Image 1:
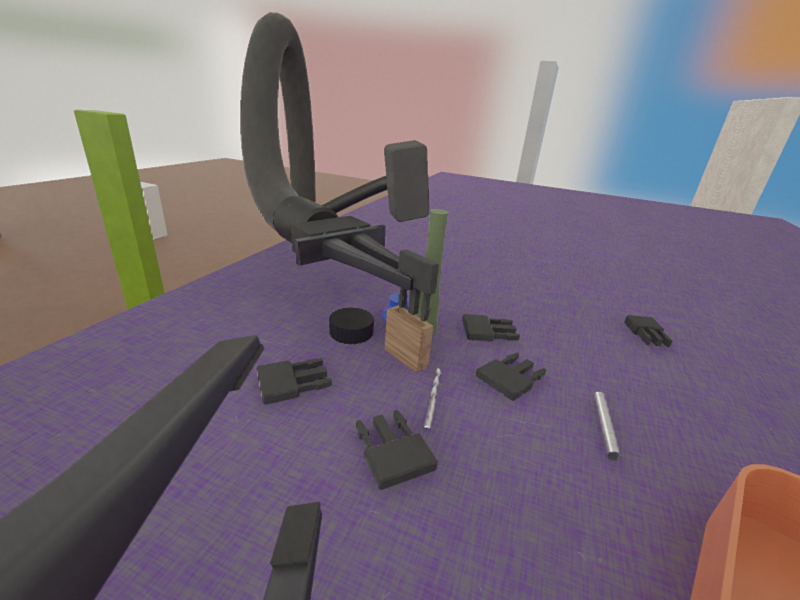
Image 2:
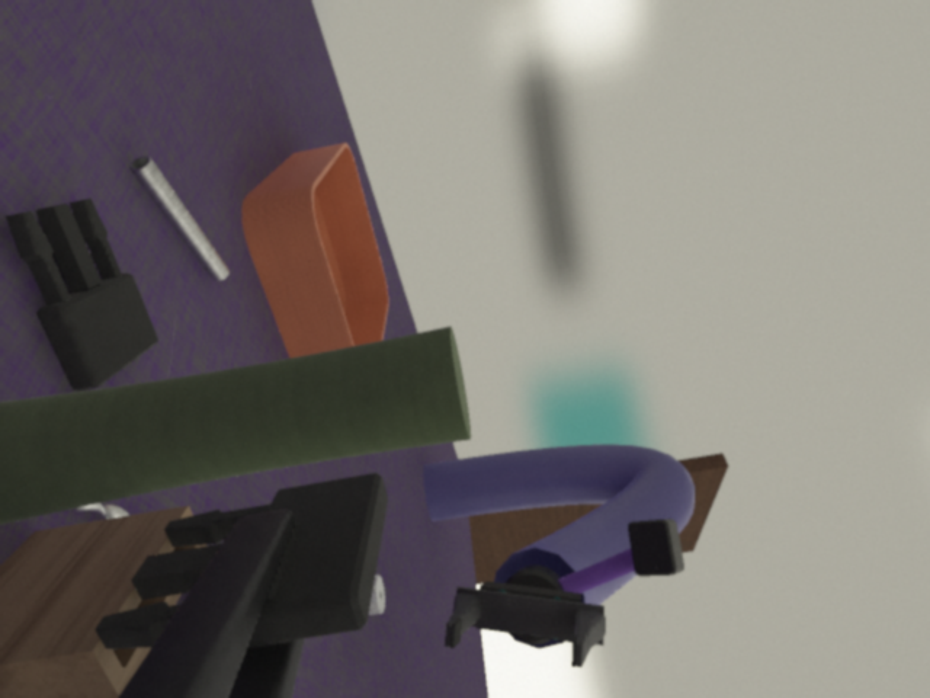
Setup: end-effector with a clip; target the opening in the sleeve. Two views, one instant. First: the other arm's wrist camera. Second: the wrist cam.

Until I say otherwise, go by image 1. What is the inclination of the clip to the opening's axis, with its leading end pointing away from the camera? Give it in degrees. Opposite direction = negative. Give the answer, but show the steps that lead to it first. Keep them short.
If it were straight, the clip would be seen about 61° from end-on
It's seen about 62° from end-on
Its back end leans 62 - 61 = 1° away from the camera, so its leading end points towards the camera
Final answer: -1

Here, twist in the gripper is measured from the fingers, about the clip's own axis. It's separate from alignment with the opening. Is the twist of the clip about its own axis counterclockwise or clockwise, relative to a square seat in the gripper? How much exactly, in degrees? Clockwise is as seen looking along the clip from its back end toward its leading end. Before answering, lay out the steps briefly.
Across its leading end, its midline runs from (400, 306) to (425, 320)
Square in the fingers, that would run from (400, 306) to (425, 320)
So it's rolled about 0°
Final answer: 0°

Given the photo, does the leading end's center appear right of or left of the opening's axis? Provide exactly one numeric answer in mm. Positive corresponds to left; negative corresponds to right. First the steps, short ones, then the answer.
Leading end at (412, 313), opening at (409, 317)
Gap along the axis ≈ 0.3 mm
Pushed straight in, it lands at (412, 313)
Its miss has a component of 2.8 px right
Scale that way ≈ 1.34 px/mm
Offset = 2.8 / 1.34 = 2.1 mm
Final answer: -2.1

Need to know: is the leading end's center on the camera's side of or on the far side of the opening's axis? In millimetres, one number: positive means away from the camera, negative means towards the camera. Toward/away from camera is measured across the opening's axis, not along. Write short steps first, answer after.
Image 1: leading end at (412, 313), opening at (409, 317)
Image 2: leading end at (142, 578), opening at (159, 590)
Let g be the gap along the axis, d the offset away from image 1's camera, and s the offset to the right in image 1
s ≈ 2.1 mm
In image 1 it looks 3.3 mm out along the axis: 0.87 g + 0.49 d = 3.3
In image 2 it looks -3.0 mm out along the axis: 0.85 g - 0.53 d + 0.04 s = -3.0
Solving: g = 0.3 mm, d = 6.3 mm
Final answer: 6.3

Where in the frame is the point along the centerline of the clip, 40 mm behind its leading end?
(418, 263)

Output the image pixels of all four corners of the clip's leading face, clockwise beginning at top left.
(398, 306), (403, 305), (428, 320), (423, 321)

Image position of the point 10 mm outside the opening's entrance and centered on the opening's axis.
(410, 305)

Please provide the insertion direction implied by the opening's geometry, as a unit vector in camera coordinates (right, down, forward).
[-0.07, 0.89, 0.45]

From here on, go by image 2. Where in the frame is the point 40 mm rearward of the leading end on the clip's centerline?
(347, 544)

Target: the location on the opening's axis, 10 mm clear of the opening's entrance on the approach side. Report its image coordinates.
(208, 582)

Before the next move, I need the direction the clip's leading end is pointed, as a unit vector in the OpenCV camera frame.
[-0.98, 0.18, 0.06]

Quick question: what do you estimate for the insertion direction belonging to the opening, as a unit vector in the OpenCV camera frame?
[-0.98, 0.17, 0.05]

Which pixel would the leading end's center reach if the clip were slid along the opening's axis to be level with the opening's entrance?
(140, 578)

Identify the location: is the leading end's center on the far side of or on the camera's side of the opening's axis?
Camera's side

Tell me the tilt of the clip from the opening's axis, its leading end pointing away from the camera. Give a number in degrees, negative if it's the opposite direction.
1
